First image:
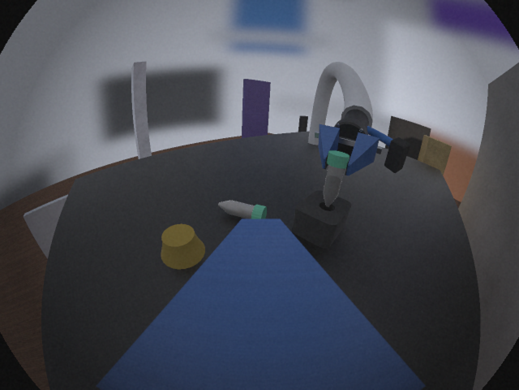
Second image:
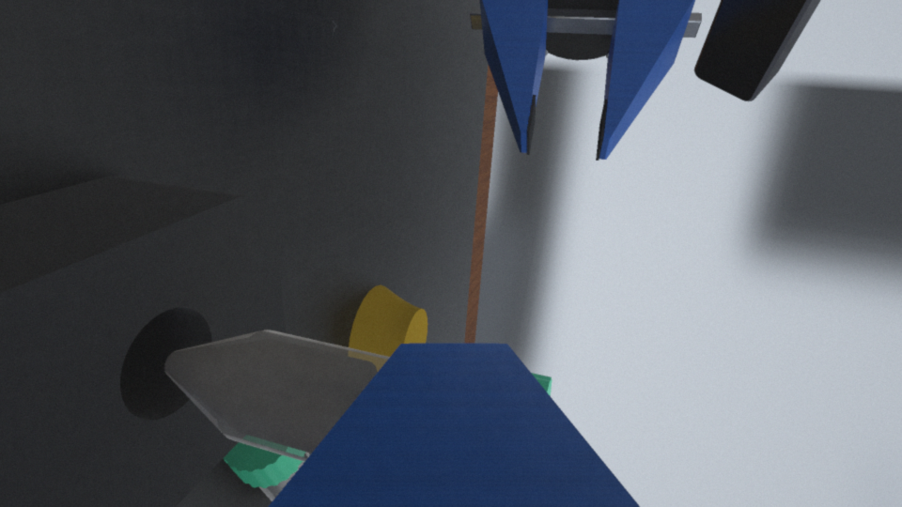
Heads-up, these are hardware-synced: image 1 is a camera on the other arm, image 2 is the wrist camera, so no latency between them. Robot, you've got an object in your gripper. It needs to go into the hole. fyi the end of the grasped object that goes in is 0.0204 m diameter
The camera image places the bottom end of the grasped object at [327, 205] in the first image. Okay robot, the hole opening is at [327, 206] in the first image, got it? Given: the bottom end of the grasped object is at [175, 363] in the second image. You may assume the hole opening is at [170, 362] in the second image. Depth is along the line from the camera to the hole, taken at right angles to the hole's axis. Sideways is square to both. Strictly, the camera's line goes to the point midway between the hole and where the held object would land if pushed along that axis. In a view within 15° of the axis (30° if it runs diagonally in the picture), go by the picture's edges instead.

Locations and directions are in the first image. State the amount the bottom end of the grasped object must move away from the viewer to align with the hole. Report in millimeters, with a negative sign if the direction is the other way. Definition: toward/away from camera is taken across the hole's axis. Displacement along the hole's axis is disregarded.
0.1
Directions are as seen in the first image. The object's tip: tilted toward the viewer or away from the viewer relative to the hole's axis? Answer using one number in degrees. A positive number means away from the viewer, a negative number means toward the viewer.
0
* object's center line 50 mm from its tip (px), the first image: [335, 170]
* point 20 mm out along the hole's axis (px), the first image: [330, 193]
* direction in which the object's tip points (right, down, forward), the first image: [-0.05, 0.88, 0.48]
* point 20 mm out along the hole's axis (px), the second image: [258, 385]
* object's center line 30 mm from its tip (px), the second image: [311, 398]
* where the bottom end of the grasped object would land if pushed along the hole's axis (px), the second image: [171, 362]
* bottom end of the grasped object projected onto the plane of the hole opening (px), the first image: [327, 206]
